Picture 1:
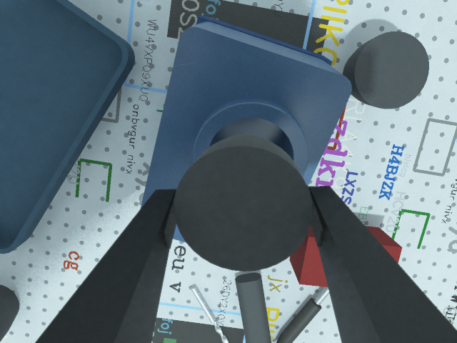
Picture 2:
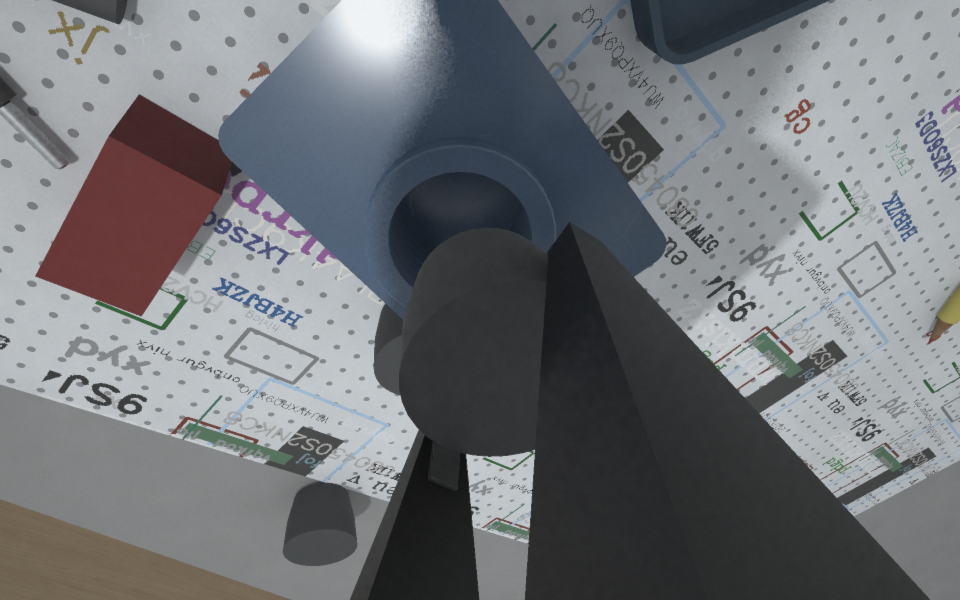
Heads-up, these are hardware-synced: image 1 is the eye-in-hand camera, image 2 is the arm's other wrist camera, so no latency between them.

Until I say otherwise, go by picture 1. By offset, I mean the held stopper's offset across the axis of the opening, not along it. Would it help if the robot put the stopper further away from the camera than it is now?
Yes
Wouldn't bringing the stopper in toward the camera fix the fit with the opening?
No
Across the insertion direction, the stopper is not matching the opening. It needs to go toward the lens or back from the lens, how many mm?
Back from the lens, 3.7 mm.
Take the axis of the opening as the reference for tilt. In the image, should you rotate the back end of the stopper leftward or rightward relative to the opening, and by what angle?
Rightward, 2°
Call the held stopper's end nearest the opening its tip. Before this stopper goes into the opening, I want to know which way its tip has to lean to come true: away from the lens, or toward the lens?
Toward the lens
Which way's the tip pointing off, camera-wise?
Away from the camera.
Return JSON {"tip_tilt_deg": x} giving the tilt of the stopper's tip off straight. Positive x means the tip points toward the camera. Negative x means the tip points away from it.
{"tip_tilt_deg": -6}
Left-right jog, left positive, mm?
-1.3 mm
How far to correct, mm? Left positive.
-1.3 mm
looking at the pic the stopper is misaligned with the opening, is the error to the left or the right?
to the left
